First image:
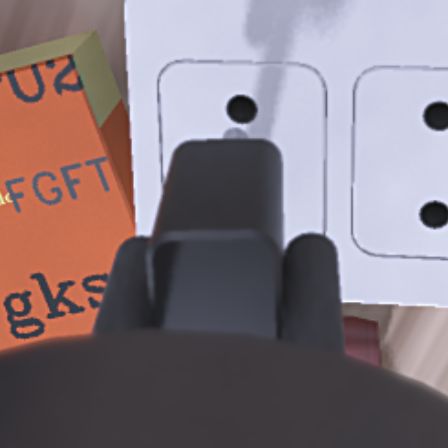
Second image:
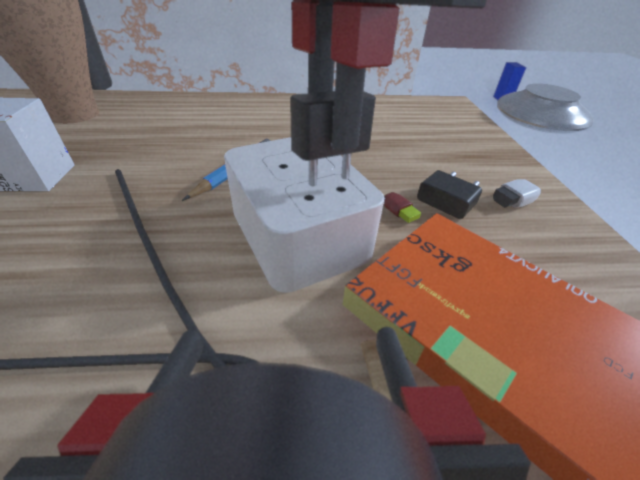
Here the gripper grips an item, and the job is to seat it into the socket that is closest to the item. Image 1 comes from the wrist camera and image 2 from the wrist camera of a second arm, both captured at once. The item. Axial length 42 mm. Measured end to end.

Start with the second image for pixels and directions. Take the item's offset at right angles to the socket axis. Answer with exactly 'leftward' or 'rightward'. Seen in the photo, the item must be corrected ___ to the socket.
leftward
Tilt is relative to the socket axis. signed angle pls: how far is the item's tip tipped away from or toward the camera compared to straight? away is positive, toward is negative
-6°
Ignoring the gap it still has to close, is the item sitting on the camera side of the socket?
No
